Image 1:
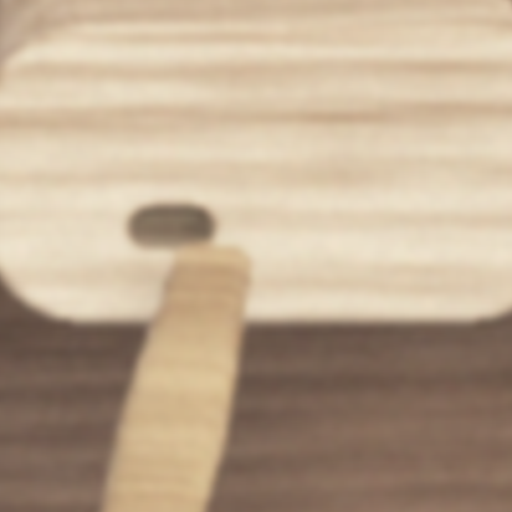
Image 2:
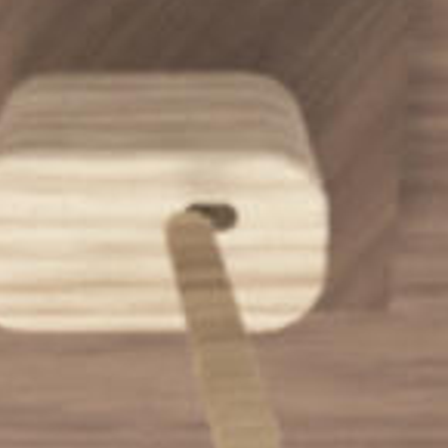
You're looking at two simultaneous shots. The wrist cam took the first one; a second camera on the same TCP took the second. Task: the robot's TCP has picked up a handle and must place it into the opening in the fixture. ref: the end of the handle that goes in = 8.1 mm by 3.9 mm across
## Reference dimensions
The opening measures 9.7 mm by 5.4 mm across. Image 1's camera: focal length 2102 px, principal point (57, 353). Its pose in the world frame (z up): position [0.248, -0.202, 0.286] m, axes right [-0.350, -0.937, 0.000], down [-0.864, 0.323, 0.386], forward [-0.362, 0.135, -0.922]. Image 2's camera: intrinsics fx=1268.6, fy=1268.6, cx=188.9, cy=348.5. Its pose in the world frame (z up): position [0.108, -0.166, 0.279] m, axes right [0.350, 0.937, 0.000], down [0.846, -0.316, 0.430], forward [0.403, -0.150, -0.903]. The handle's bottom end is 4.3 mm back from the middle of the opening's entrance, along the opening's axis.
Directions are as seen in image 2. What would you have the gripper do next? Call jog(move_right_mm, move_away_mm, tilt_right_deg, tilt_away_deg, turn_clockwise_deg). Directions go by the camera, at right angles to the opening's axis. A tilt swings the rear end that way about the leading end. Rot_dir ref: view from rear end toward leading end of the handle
jog(4.2, 1.6, -7, -7, 0)
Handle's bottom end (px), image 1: (214, 255)
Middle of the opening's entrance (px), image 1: (171, 227)
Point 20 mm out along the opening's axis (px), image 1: (181, 296)
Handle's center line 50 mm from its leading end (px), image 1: (179, 398)
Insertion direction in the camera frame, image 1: [0.00, -0.39, 0.92]
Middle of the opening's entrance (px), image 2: (210, 217)
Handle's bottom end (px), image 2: (184, 217)
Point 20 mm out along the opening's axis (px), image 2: (212, 261)
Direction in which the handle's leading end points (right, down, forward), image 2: [-0.13, -0.53, 0.84]
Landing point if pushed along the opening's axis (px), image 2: (184, 208)
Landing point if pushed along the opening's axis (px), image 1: (211, 241)
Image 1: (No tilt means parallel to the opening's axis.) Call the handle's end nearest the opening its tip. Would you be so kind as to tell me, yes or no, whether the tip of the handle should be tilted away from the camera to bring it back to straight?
No
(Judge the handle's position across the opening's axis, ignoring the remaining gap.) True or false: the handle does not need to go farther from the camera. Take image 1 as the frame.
True
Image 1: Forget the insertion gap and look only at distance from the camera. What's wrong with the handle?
Too far from the camera.
